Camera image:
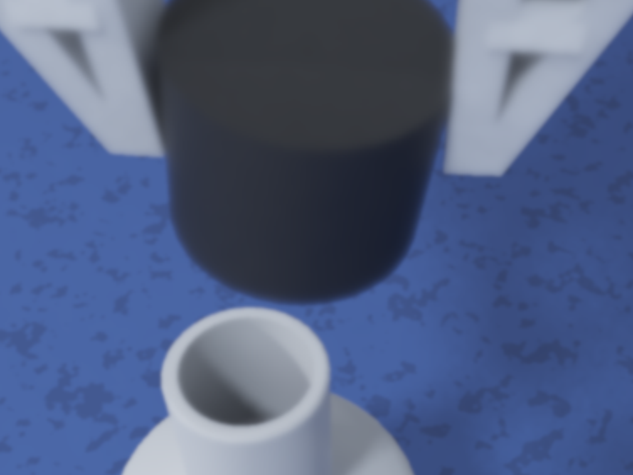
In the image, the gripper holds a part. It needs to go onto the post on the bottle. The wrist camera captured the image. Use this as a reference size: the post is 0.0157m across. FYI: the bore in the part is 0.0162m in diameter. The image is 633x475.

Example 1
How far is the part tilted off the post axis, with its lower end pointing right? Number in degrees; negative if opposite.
-5.8

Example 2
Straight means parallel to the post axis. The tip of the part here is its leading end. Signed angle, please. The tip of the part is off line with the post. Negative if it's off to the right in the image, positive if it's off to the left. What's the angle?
5.8°

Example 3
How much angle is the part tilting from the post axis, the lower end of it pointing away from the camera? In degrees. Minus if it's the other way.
4.9

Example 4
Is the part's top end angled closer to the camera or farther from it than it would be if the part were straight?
It's angled closer to the camera.

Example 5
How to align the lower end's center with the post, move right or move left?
left

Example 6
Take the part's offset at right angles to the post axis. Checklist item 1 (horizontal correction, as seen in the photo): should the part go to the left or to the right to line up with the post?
Left

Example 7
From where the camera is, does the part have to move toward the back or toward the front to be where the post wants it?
front

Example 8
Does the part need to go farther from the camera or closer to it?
Closer to the camera, by 1.2 mm.

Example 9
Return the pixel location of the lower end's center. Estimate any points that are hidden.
[294, 208]

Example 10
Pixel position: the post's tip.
[245, 369]

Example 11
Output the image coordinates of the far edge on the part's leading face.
[284, 121]

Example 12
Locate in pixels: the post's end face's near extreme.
[251, 439]

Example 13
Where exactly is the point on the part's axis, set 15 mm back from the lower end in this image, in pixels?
[309, 45]

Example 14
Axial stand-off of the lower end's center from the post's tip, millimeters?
18.3 mm

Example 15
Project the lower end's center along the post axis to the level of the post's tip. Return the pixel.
[302, 353]

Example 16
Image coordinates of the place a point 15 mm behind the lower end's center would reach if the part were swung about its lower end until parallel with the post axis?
[284, 34]

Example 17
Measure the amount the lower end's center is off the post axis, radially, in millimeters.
5.6 mm
